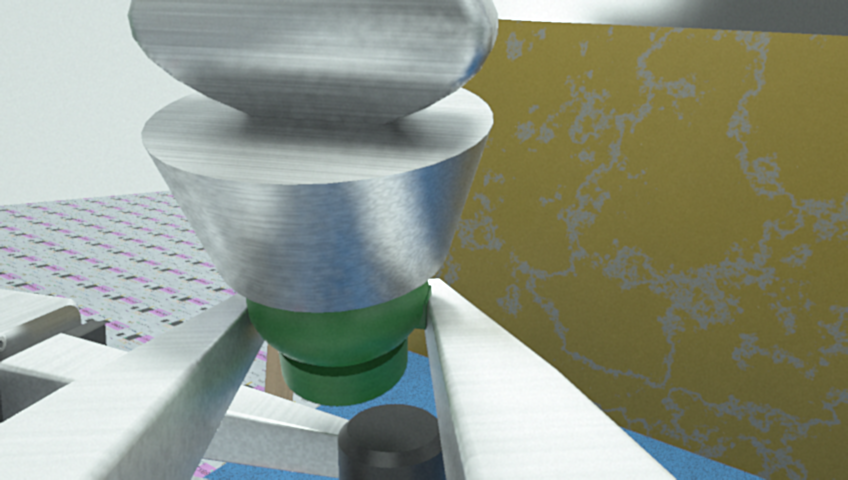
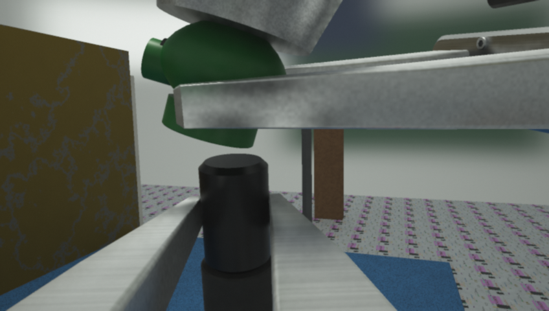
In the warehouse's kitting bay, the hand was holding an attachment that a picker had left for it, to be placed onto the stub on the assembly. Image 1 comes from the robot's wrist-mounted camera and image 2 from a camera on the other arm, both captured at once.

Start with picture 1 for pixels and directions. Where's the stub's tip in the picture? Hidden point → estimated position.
[393, 426]

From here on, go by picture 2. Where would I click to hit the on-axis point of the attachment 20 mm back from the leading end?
[225, 68]

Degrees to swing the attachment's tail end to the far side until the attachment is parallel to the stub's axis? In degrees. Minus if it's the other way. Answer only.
-0.9

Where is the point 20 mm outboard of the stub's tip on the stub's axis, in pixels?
[230, 100]

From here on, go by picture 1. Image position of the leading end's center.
[345, 360]

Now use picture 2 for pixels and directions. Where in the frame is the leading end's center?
[208, 133]

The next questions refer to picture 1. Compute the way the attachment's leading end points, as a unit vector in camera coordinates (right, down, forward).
[0.00, 0.86, 0.51]

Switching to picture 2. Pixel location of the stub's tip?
[233, 160]

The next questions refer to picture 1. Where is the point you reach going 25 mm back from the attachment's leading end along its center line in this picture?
[337, 265]

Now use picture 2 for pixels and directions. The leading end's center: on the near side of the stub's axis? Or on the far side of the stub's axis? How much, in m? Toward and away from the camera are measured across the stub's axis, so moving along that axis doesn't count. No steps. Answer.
near side, 0.0112 m

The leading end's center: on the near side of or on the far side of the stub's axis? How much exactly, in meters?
near side, 0.0112 m

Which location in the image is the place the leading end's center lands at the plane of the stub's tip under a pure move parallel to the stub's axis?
[210, 170]

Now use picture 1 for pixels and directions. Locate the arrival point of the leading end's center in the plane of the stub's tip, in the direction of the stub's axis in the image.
[347, 407]

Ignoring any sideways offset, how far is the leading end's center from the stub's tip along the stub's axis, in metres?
0.0114 m

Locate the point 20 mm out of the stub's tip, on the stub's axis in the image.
[392, 337]

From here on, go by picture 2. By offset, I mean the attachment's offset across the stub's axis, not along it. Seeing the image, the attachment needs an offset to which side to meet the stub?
The right

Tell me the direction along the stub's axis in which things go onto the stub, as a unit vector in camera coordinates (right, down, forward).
[0.02, 0.97, 0.24]
